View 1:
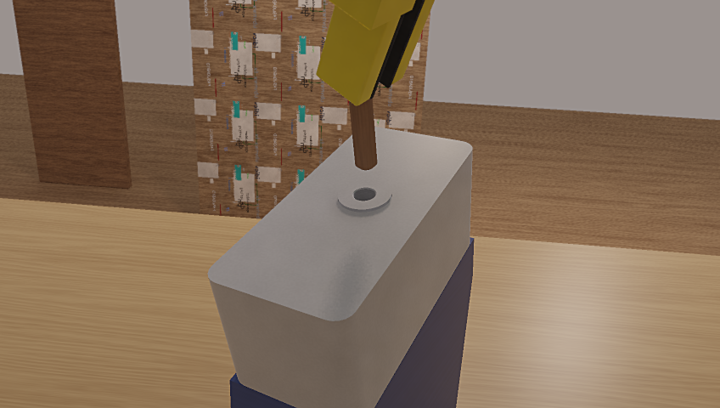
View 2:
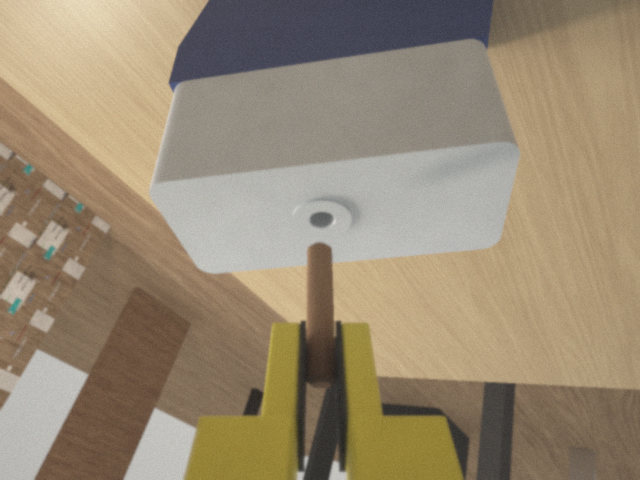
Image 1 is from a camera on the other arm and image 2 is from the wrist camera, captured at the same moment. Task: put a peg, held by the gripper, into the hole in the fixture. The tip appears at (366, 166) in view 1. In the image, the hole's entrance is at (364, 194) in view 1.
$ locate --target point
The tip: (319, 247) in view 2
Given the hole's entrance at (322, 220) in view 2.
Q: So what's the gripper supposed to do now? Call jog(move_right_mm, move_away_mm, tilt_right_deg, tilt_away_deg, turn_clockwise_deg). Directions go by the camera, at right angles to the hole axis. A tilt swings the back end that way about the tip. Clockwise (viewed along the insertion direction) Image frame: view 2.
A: jog(0.8, 1.2, 0, 0, 0)
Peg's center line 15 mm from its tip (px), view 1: (362, 124)
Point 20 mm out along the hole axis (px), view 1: (359, 141)
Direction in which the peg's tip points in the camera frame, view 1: [0.08, 0.82, 0.56]
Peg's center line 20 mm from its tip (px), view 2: (320, 309)
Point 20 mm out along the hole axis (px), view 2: (322, 276)
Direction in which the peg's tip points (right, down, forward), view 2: [-0.01, -0.82, 0.57]
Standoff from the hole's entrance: 10.7 mm
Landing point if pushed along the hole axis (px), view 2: (319, 217)
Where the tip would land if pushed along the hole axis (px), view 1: (368, 193)

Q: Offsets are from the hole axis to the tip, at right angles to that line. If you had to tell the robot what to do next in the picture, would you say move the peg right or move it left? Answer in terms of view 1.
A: I'd say move it left.

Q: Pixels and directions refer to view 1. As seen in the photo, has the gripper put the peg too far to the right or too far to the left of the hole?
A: It has put it too far to the right.
